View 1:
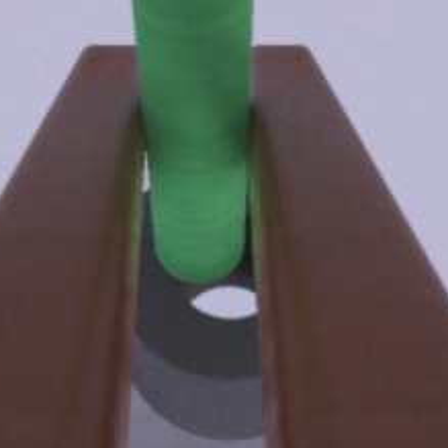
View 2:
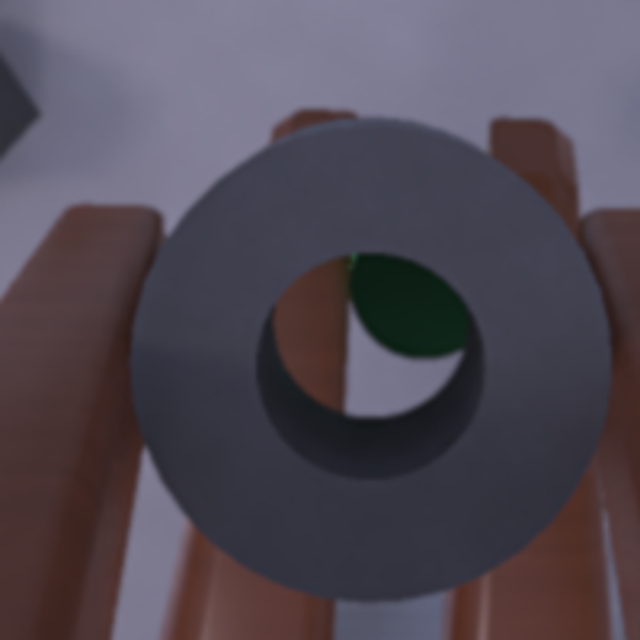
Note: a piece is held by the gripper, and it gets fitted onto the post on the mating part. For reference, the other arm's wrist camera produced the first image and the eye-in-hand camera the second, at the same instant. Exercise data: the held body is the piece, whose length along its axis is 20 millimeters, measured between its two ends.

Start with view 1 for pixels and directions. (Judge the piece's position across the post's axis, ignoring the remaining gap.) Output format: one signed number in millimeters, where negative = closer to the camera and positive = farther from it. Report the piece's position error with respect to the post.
-2.2
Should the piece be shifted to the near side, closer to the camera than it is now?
No
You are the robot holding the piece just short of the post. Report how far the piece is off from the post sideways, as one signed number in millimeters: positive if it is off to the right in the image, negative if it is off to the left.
+3.2 mm
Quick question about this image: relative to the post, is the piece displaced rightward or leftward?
It's displaced rightward.
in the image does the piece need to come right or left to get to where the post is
left
